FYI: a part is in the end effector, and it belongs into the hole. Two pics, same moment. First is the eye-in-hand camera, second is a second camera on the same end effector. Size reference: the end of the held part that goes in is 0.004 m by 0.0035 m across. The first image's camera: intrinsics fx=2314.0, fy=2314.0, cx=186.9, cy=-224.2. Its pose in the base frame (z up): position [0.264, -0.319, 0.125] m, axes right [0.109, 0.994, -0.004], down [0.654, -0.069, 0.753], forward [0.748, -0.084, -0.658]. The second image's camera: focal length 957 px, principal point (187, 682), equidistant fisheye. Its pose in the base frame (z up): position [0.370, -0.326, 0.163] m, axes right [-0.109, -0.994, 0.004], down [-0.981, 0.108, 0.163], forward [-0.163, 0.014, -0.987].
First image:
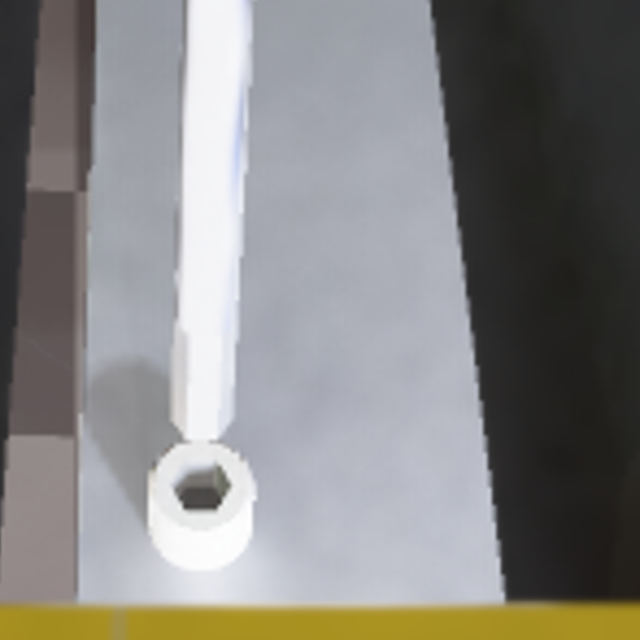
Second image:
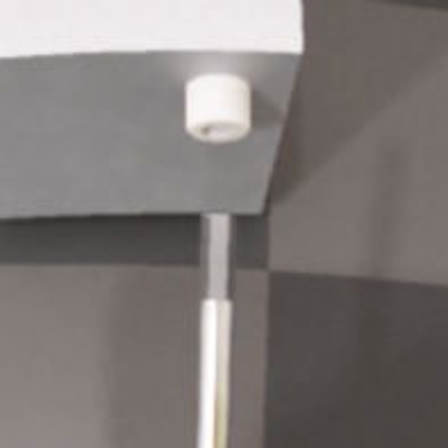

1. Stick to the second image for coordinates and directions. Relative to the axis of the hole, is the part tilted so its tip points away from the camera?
no
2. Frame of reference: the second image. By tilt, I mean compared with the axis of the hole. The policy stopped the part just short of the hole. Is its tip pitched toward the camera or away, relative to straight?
Its tip is pitched toward the camera.
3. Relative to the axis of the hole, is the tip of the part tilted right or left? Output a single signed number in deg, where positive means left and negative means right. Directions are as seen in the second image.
-2
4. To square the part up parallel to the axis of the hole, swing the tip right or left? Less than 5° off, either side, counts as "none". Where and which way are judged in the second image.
none
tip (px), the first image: (201, 421)
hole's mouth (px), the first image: (200, 484)
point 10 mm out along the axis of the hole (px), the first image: (201, 419)
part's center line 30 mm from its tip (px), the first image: (215, 72)
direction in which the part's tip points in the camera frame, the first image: [-0.02, 0.83, 0.55]
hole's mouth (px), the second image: (218, 131)
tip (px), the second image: (219, 214)
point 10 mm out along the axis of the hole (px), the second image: (218, 209)
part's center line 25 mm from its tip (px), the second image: (212, 427)
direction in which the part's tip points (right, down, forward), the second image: [0.02, -0.91, -0.42]
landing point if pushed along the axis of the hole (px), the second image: (218, 129)
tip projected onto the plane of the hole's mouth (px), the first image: (200, 491)
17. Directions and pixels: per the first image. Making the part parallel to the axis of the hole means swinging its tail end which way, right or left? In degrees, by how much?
left, 1°
